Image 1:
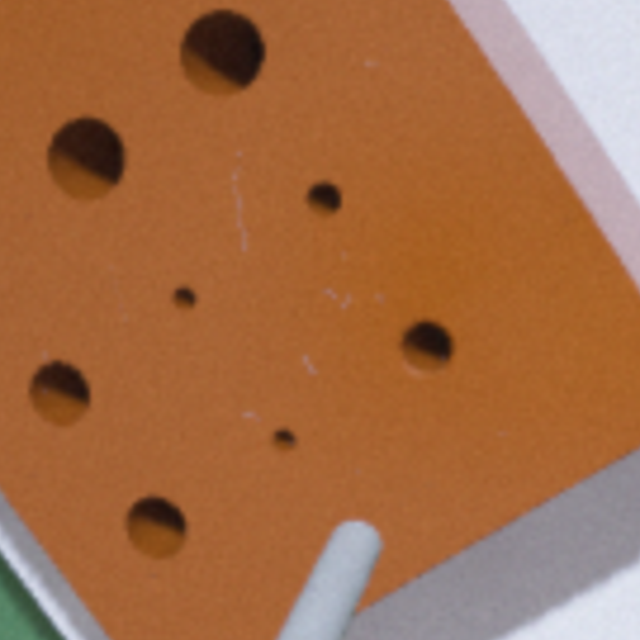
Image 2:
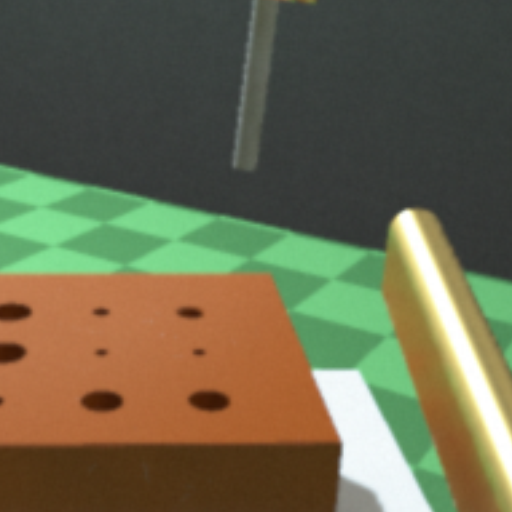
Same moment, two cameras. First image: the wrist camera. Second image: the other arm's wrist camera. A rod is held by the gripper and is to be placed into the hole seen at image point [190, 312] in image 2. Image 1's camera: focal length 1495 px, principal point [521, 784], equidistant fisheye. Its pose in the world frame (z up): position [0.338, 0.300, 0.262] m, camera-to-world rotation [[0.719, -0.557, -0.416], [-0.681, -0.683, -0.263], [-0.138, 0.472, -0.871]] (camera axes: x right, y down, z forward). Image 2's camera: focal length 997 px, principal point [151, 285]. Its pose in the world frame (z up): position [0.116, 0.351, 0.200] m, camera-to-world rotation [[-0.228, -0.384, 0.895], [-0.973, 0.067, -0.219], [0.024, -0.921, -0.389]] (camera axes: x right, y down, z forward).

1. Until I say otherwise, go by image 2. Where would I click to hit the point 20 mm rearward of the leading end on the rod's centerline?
[258, 59]
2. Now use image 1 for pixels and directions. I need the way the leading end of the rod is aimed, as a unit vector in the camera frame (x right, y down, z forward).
[0.08, -0.51, 0.85]
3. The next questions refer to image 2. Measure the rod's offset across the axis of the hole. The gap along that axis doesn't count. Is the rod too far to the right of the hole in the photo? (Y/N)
Y
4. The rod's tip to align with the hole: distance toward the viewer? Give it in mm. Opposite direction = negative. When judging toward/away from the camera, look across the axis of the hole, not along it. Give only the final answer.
-4
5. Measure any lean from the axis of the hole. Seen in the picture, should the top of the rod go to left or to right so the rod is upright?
left
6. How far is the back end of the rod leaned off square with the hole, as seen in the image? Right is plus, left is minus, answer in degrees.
4°
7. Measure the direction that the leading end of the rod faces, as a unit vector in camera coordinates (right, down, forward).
[-0.09, 0.93, 0.36]
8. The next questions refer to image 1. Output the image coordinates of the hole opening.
[425, 348]
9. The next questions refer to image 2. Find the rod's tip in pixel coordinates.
[244, 167]
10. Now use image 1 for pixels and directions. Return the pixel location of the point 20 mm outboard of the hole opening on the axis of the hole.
[381, 394]
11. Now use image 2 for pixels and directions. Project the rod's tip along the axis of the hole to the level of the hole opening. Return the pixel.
[234, 322]
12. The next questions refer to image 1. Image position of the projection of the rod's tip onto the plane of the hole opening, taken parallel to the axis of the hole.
[431, 441]
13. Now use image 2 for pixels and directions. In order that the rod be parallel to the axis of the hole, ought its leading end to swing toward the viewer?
No
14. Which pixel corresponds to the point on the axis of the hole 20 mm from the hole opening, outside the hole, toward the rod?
[194, 220]
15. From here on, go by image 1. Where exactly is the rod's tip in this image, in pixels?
[355, 545]
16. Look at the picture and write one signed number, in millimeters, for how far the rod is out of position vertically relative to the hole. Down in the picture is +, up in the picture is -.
+10 mm
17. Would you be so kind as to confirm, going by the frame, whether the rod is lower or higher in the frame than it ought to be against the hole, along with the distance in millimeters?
Lower, 10 mm
